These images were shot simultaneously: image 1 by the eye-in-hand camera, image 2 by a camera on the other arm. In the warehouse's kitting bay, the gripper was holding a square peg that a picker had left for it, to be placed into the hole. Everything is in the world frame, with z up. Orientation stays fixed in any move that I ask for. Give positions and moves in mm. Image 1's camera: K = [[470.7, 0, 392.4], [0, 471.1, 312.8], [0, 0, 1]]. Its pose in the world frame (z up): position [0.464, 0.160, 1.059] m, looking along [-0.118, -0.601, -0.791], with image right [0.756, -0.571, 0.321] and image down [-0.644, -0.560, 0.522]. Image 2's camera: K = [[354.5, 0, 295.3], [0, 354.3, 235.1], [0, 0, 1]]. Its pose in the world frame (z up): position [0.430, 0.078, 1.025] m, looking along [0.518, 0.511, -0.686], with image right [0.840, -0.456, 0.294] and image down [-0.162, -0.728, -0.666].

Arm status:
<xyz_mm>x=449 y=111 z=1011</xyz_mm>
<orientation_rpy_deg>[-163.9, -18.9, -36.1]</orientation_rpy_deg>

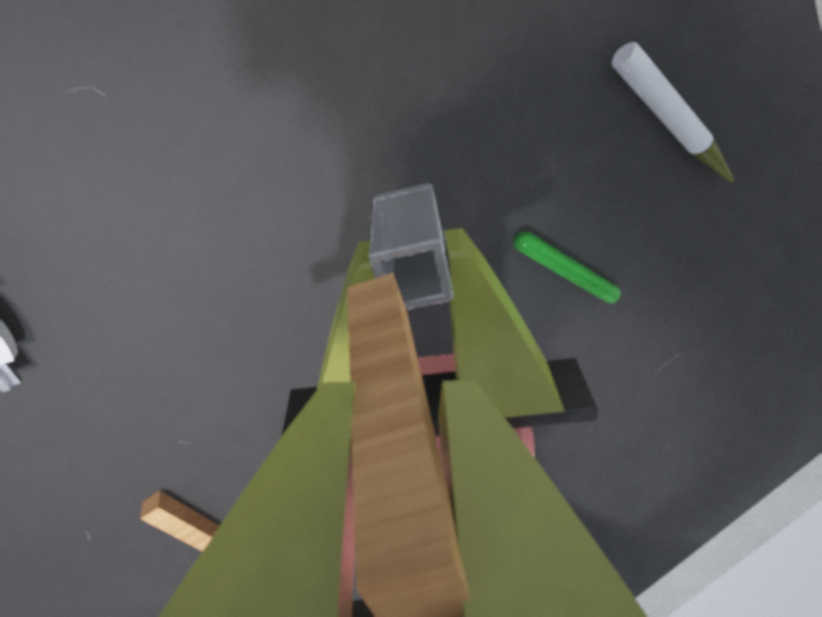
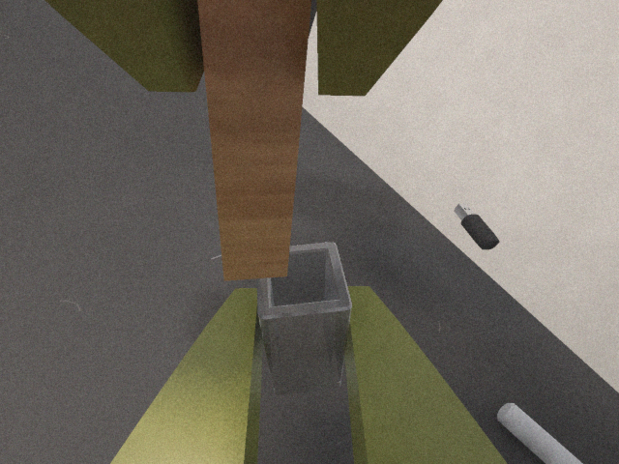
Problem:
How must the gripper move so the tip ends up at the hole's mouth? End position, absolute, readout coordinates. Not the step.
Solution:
x=457 y=107 z=1008
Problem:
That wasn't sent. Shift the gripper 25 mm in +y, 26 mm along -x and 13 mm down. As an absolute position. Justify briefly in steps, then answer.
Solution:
Now at x=449 y=111 z=1011
Move by x=-26 y=25 z=-13
x: 449 - 26 = 423
y: 111 + 25 = 136
z: 1011 - 13 = 998
So: x=423 y=136 z=998
